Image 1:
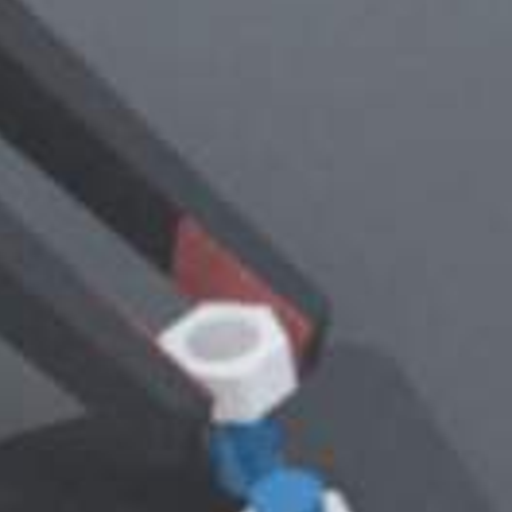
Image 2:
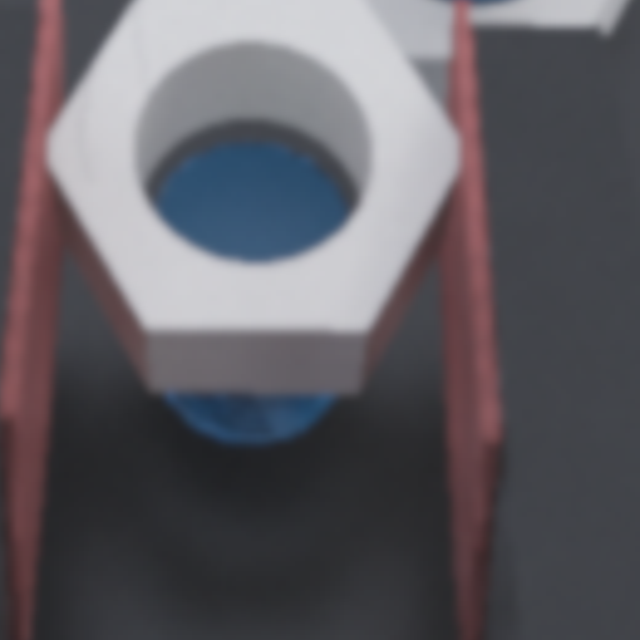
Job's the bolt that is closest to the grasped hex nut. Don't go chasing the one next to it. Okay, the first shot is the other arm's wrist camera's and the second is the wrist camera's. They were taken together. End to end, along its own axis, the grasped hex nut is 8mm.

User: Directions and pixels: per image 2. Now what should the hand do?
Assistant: It's lined up and straight, so slide it straight on.

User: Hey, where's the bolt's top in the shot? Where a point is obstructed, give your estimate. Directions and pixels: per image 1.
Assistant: (234, 393)

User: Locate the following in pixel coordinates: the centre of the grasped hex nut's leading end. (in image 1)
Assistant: (233, 386)

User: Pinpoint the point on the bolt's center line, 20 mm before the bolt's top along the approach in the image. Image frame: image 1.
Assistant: (210, 280)

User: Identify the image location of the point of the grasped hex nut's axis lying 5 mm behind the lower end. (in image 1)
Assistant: (227, 359)

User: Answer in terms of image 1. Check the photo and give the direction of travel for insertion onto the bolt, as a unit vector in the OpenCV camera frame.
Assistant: [0.03, 0.72, 0.69]

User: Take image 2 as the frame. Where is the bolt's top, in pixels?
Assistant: (251, 235)

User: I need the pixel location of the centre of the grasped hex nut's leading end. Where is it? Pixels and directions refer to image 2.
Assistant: (251, 224)

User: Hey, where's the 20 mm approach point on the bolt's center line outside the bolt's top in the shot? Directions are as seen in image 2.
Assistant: (254, 50)

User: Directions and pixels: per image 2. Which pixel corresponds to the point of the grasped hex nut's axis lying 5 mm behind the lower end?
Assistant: (252, 181)

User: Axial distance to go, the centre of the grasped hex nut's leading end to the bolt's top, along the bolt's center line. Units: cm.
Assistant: 0.1 cm

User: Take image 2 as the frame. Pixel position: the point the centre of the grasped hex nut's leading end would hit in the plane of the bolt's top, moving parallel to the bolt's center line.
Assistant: (251, 235)

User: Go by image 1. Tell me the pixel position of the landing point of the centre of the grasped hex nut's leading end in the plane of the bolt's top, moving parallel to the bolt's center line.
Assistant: (234, 393)
